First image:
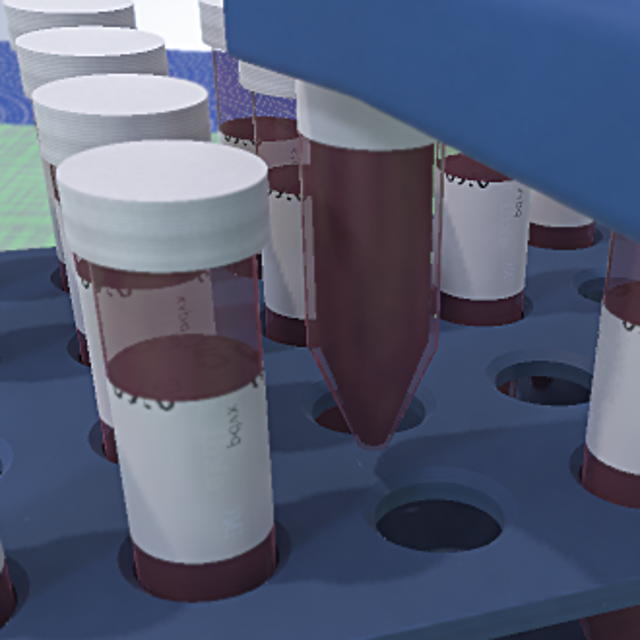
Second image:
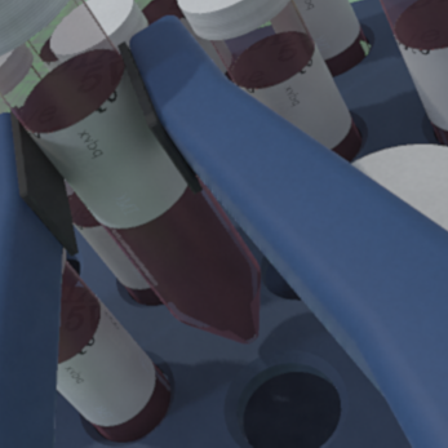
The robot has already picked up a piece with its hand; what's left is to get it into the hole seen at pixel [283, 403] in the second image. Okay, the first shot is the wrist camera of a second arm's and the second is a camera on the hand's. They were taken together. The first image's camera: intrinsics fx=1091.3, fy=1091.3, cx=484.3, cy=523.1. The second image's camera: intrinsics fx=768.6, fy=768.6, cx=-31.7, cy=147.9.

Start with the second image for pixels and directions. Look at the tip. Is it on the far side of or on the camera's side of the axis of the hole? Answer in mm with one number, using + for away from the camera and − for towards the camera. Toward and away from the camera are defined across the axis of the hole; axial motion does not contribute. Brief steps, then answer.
The second image: tip at (247, 334), hole at (283, 403)
The first image: tip at (373, 443), hole at (439, 506)
Let g be the gap along the axis, d the offset away from the second image's camera, and s the offset to the right in the second image
s ≈ 2.6 mm
In the second image it looks 15.6 mm out along the axis: 0.57 g + 0.82 d - 0.01 s = 15.6
In the first image it looks 10.3 mm out along the axis: 0.83 g + 0.27 d + 0.48 s = 10.3
Solving: g = 6.1 mm, d = 14.8 mm
Final answer: +14.8
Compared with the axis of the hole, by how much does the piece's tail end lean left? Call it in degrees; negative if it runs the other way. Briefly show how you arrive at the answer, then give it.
Tip at (247, 334)
50 mm back along its center line: (143, 190)
If it were straight, that would be at (143, 190)
The difference has a component of 0.1 px left
At about 5.24 px/mm, that's 0.1 / 5.24 = 0.0 mm
Its tail end leans asin(0.0 / 50) = 0° that way
Final answer: 0
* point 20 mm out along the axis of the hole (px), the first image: (443, 399)
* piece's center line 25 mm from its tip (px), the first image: (372, 304)
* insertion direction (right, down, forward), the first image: [-0.05, 0.82, 0.56]
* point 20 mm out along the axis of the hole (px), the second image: (245, 352)
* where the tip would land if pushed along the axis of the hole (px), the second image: (258, 348)
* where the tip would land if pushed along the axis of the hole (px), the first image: (373, 473)
